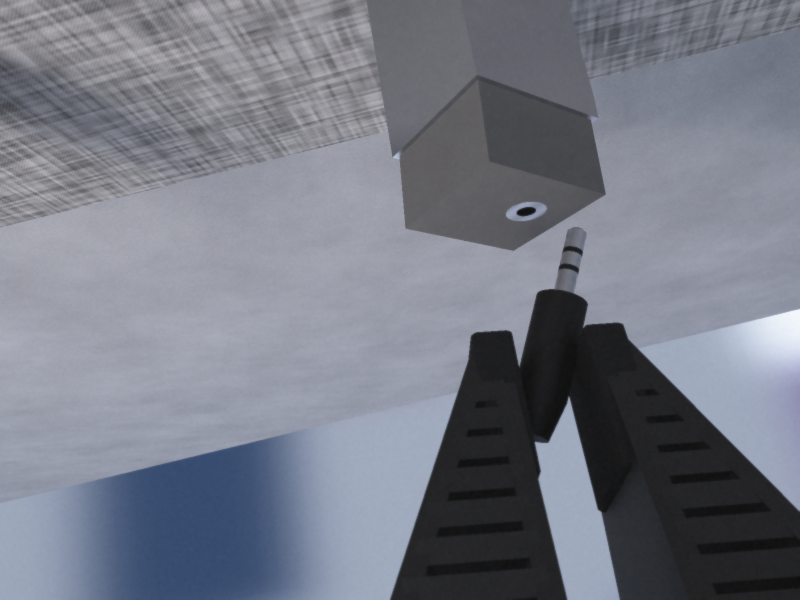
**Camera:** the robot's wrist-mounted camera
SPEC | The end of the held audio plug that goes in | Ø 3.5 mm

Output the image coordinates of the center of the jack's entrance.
x=526, y=211
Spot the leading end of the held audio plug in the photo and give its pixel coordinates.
x=577, y=230
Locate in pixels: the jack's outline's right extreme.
x=536, y=209
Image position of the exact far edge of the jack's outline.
x=527, y=215
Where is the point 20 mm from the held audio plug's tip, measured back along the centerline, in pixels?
x=554, y=331
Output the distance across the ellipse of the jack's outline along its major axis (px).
20
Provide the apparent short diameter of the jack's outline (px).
9
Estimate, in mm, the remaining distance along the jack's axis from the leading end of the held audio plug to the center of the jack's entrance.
5.6 mm
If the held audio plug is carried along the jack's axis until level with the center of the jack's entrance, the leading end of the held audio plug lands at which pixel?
x=572, y=202
